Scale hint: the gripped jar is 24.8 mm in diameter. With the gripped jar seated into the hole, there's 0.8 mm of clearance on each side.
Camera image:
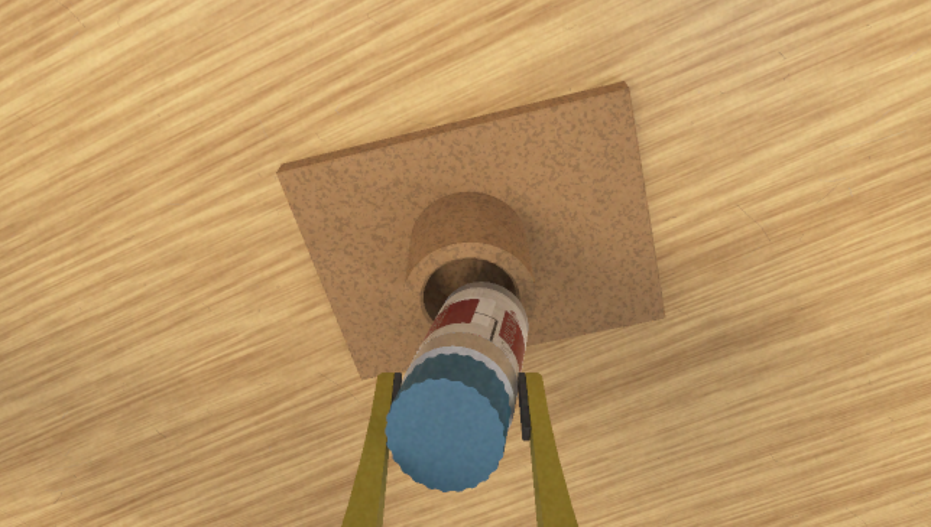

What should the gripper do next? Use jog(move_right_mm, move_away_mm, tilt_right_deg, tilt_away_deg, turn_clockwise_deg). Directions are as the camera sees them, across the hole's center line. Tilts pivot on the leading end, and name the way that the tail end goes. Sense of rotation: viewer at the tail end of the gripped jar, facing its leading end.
jog(-3.8, -5.2, 9, 17, 0)
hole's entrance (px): (469, 299)
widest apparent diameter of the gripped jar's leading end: 75 px
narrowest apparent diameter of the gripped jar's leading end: 69 px
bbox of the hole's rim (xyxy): [423, 260, 516, 337]
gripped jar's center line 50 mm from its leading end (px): (453, 408)
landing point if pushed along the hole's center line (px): (483, 314)
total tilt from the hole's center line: 19 degrees
